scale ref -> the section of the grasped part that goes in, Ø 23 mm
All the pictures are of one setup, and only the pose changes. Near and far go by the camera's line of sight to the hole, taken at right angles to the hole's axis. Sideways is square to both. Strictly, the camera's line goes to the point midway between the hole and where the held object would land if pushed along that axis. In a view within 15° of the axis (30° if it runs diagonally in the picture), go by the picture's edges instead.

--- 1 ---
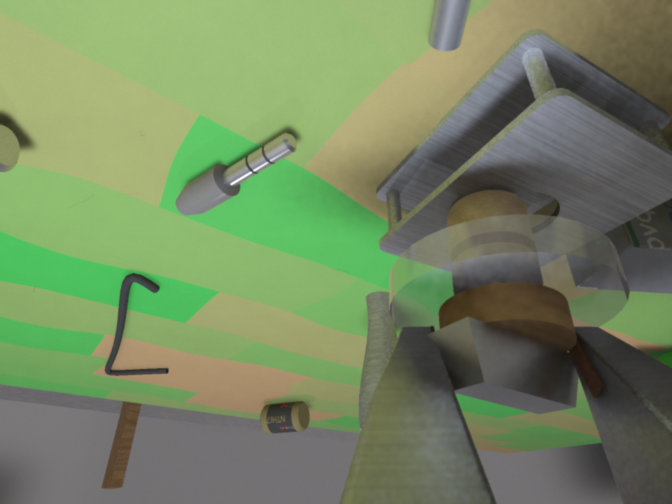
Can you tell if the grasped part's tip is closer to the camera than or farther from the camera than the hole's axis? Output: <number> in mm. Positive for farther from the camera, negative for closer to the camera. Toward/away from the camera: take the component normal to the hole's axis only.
-7.3
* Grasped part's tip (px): [485, 213]
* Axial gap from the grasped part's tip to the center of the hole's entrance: 0.8 mm

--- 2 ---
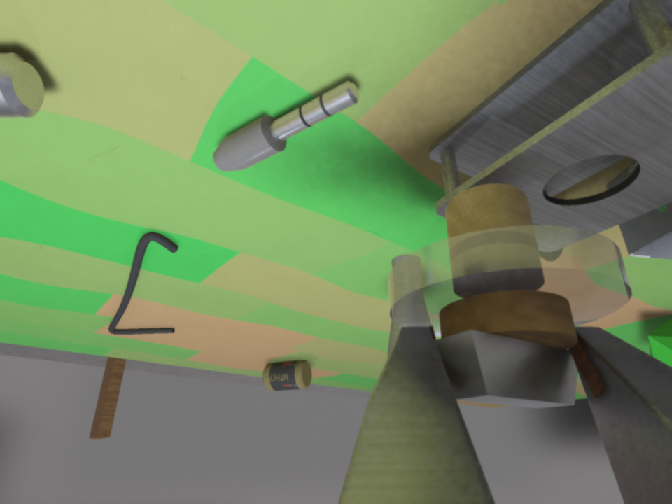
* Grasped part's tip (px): [485, 204]
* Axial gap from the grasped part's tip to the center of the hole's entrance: 5.5 mm

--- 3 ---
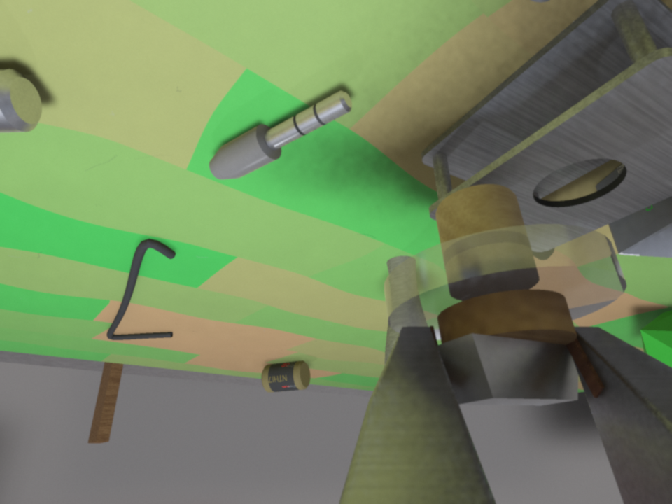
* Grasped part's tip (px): [474, 205]
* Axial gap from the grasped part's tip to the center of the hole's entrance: 6.1 mm

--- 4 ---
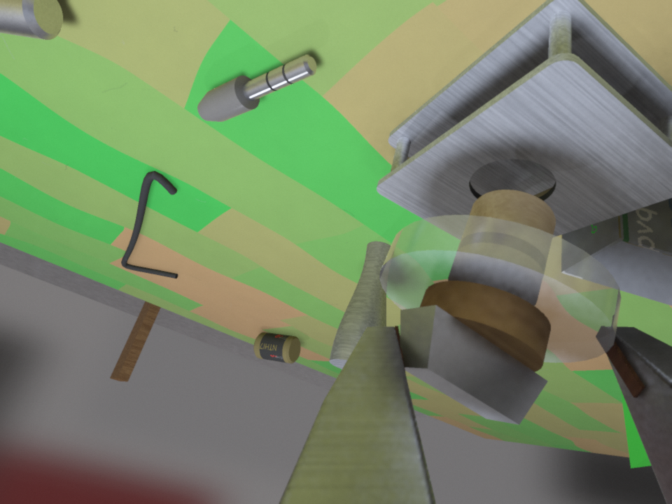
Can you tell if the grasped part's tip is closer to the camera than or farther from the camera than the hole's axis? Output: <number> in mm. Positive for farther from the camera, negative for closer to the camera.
-3.9
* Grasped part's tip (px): [513, 214]
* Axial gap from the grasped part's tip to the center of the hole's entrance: 13.3 mm
